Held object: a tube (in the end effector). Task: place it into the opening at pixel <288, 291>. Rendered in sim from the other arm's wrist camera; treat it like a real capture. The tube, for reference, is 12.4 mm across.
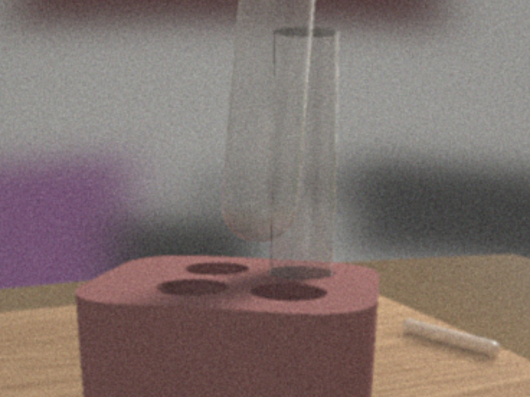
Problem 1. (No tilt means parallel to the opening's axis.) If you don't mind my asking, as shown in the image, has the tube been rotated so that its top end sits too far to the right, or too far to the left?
Its top end sits 4° too far to the right.
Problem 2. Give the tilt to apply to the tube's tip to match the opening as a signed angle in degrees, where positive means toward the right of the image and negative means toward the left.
+4°
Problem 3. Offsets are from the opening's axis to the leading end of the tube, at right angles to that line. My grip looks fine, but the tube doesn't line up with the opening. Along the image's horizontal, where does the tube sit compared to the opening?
To the left of it.
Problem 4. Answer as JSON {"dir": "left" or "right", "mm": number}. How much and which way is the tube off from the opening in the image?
{"dir": "left", "mm": 5.5}
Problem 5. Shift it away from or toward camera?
Away
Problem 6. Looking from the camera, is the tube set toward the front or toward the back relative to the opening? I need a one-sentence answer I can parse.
It is set toward the front.
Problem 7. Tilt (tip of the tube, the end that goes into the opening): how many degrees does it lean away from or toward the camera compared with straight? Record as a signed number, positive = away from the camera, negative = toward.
-8°
